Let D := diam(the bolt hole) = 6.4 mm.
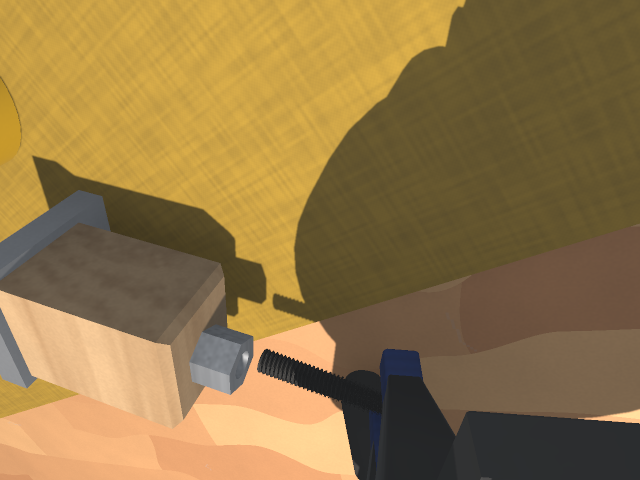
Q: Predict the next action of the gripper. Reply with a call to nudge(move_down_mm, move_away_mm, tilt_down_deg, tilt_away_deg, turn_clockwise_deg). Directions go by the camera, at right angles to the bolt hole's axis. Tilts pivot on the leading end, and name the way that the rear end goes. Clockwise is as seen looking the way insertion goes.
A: nudge(2.4, -6.0, -2, -1, 0)
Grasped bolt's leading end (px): [262, 360]
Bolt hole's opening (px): [242, 364]
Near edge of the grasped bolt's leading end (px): [259, 359]
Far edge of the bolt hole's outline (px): [246, 366]
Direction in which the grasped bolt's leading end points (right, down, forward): [-0.94, -0.28, 0.21]
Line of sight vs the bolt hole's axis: 73 deg
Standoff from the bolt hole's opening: 2.4 mm
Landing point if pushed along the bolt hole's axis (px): [252, 357]
